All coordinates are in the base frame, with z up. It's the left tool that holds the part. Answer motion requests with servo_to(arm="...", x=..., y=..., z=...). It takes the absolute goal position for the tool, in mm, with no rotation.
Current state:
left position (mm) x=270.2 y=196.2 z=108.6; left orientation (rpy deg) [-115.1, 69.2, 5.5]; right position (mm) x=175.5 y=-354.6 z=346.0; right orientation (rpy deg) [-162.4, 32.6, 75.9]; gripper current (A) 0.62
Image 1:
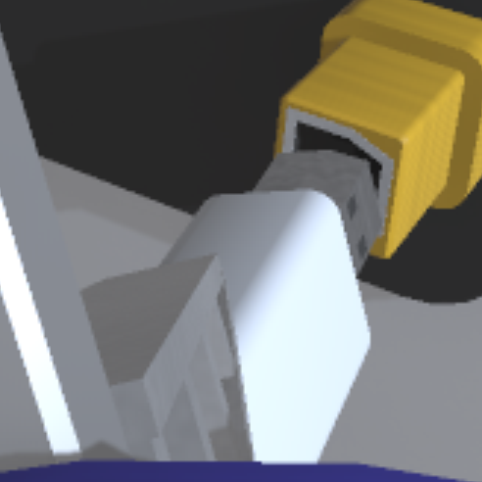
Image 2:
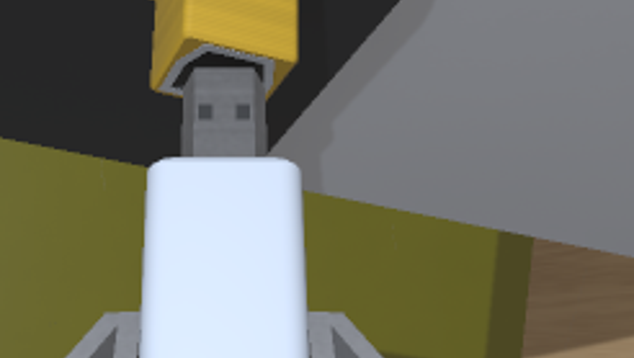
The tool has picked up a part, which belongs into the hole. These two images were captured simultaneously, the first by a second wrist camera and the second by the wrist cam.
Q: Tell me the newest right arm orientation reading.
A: [-162.4, 32.6, 75.9]
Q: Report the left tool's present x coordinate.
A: 270.2 mm
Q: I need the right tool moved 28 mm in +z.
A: servo_to(arm="right", x=175.5, y=-354.6, z=374.0)
